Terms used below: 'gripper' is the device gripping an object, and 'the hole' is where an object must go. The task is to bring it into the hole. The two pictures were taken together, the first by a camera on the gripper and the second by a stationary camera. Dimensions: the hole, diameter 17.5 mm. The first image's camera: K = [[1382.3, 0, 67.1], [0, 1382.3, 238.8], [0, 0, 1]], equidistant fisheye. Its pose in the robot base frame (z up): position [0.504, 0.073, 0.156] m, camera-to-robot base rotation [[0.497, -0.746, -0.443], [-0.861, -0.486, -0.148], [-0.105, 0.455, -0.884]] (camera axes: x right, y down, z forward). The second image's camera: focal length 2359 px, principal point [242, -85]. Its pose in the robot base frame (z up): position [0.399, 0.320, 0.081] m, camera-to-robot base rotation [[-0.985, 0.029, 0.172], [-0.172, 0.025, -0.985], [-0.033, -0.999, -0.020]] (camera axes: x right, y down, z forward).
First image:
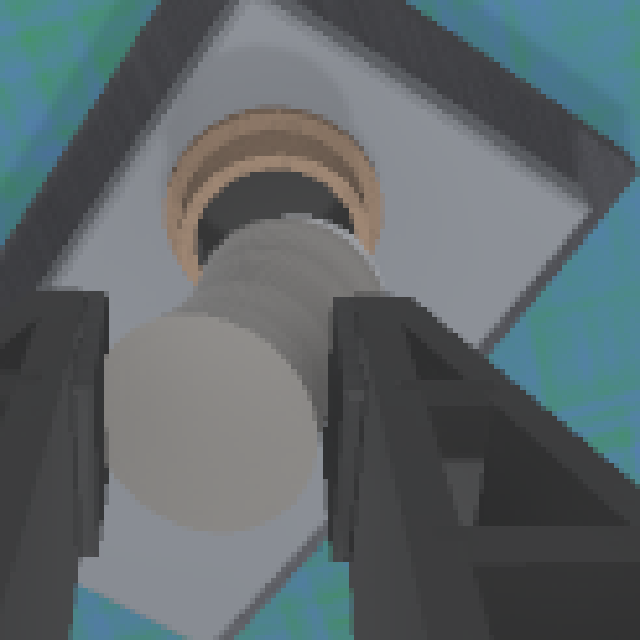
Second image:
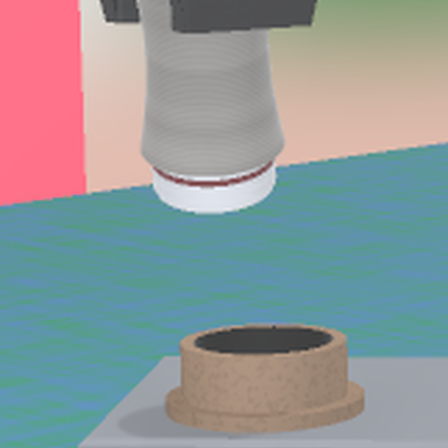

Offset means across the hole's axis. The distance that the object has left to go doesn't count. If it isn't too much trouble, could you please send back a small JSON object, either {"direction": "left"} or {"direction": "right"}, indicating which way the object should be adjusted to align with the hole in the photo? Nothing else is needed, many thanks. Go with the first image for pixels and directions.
{"direction": "left"}
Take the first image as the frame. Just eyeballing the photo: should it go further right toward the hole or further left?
It should go further left.
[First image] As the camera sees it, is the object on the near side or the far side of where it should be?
the near side
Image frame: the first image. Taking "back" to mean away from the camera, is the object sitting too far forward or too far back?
too far forward
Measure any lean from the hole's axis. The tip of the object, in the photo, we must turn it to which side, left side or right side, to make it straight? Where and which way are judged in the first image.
left
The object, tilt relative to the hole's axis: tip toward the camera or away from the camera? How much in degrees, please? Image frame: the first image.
Away, 11 degrees
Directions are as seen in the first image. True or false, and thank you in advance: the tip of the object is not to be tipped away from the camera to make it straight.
True
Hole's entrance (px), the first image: [275, 242]
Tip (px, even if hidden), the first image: [306, 291]
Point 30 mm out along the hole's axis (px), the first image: [284, 396]
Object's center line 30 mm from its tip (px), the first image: [204, 423]
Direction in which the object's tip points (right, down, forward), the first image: [0.41, -0.30, 0.86]
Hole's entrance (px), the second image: [263, 340]
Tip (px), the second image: [214, 185]
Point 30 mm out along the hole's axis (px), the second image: [255, 100]
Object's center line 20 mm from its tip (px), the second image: [206, 38]
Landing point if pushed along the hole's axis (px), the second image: [220, 341]
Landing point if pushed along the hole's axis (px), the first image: [297, 202]
